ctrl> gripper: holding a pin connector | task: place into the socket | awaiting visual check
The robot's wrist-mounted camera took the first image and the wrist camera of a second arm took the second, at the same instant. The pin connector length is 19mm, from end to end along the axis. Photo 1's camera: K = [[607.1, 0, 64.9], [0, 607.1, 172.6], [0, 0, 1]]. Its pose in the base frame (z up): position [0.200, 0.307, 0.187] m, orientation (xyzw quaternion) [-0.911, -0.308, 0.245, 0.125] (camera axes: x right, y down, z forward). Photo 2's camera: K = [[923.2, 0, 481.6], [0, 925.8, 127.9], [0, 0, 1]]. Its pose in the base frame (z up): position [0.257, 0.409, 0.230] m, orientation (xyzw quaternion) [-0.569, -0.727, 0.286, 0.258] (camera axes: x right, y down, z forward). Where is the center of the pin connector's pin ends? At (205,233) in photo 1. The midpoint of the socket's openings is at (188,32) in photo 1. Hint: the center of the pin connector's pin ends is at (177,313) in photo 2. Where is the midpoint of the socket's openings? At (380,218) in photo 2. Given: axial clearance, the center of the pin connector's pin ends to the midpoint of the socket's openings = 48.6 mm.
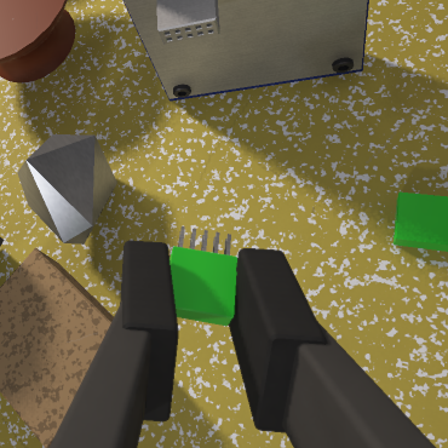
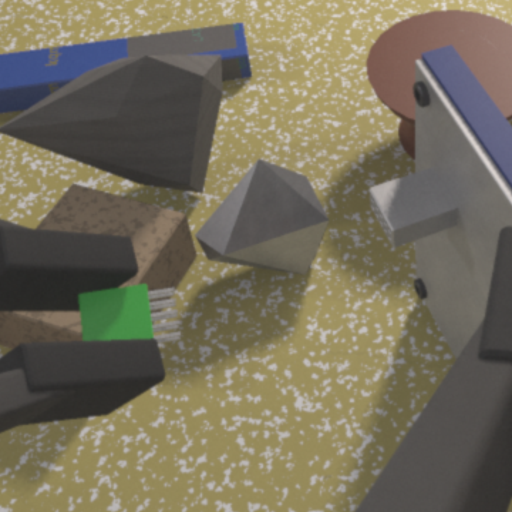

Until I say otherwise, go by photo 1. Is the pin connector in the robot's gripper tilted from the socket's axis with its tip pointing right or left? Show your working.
Tip at (205,233)
10 mm back along its center line: (201,275)
If it were straight, that would be at (207,277)
The difference has a component of 6.1 px left
At about 4.73 px/mm, that's 6.1 / 4.73 = 1.3 mm
Its back end leans asin(1.3 / 10) = 7° that way, so its tip points right
Final answer: Right
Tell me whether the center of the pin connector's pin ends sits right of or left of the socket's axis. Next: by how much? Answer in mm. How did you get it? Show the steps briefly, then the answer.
Tip at (205,233), socket at (188,32)
Gap along the axis ≈ 48.6 mm
Pushed straight in, it lands at (195,51)
Its miss has a component of 5.5 px right
Scale that way ≈ 4.1 px/mm
Offset = 5.5 / 4.1 = 1.3 mm
Final answer: 1.3 mm right
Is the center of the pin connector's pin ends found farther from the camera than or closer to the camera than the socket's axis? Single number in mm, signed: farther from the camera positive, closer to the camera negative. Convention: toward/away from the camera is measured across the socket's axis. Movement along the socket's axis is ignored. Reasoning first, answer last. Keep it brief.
Photo 1: tip at (205,233), socket at (188,32)
Photo 2: tip at (177,313), socket at (380,218)
Let g be the gap along the axis, d the offset away from photo 1's camera, and s the offset to the right in photo 1
s ≈ 1.4 mm
In photo 1 it looks 44.2 mm out along the axis: 0.81 g + 0.59 d = 44.2
In photo 2 it looks 48.8 mm out along the axis: 0.97 g + 0.2 d - 0.11 s = 48.8
Solving: g = 48.8 mm, d = 7.9 mm
Final answer: 7.9
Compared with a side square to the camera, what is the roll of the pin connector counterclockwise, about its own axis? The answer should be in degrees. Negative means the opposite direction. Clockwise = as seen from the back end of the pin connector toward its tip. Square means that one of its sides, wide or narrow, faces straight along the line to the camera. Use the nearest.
-7
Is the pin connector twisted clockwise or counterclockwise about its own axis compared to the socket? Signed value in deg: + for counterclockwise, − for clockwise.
-19
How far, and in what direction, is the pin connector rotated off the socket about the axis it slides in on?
19 degrees clockwise
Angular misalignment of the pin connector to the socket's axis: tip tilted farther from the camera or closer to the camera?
Farther
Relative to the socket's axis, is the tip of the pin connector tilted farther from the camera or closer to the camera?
Farther
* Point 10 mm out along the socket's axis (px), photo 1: (190,67)
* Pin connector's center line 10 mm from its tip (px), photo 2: (128,321)
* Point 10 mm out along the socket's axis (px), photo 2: (340,232)
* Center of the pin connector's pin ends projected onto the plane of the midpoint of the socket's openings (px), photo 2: (381,240)
